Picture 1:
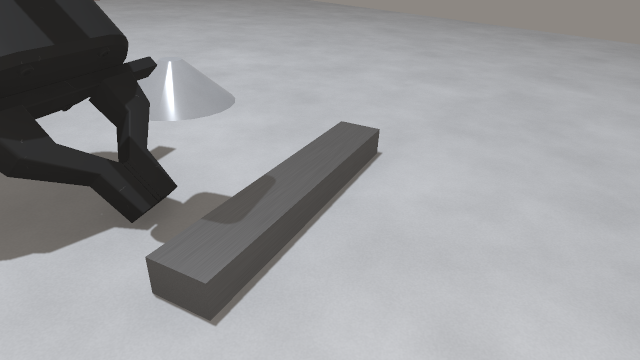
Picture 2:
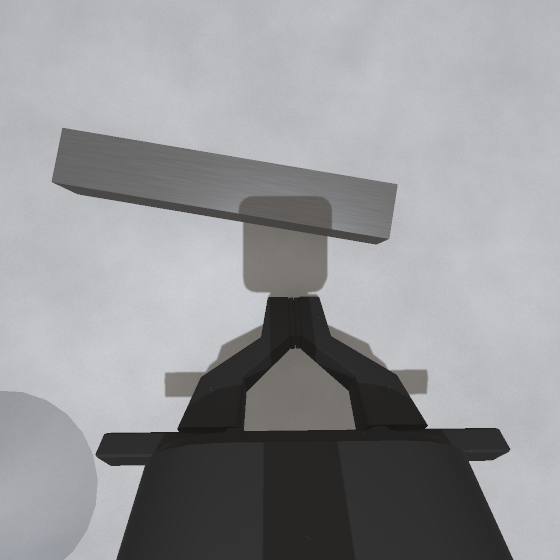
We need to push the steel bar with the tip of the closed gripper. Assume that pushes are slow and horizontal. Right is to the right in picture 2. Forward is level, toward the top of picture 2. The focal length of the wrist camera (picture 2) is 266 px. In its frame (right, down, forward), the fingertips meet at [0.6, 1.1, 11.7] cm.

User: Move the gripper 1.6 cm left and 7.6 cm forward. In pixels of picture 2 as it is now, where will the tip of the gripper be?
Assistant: [257, 134]

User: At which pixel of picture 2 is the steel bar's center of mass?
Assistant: [228, 189]

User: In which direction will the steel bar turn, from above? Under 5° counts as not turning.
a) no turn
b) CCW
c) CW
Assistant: b

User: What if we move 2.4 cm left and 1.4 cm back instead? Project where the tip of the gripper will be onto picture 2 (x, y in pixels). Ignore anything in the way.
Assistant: [239, 335]
